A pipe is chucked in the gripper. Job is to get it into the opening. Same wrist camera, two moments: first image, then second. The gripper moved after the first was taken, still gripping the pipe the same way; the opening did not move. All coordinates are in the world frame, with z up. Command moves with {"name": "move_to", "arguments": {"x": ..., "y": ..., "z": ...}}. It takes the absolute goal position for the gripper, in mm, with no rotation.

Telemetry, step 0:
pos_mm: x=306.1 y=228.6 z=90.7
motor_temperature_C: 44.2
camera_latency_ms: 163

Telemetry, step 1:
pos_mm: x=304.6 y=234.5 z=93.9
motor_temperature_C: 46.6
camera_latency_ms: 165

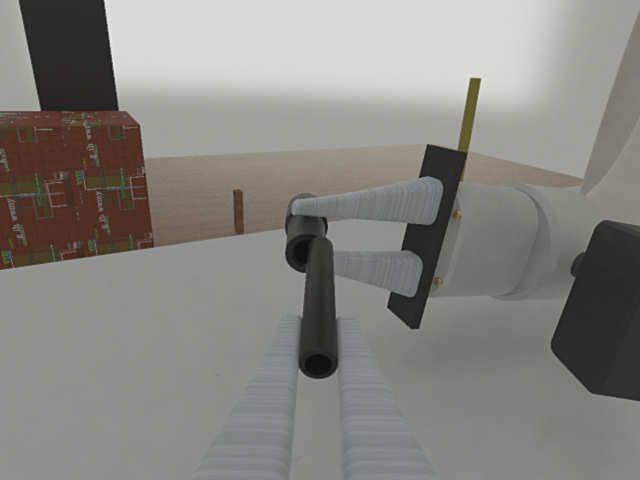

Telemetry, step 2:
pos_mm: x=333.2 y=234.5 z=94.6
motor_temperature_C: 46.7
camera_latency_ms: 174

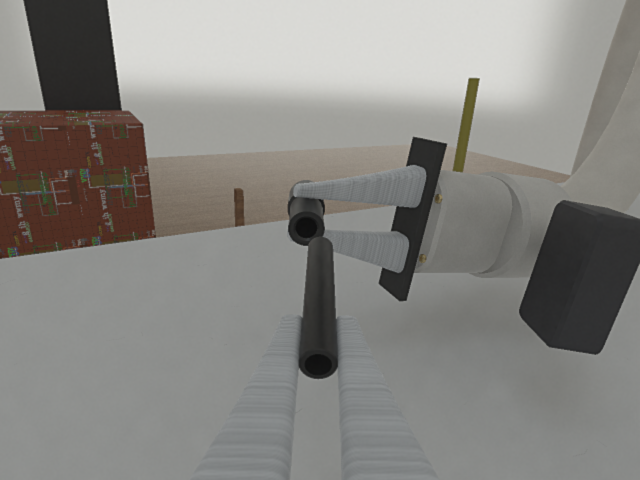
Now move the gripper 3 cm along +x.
{"name": "move_to", "arguments": {"x": 363.2, "y": 234.5, "z": 94.6}}

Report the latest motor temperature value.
46.7 C

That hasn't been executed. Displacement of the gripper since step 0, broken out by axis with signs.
x=27.1 y=5.9 z=3.9
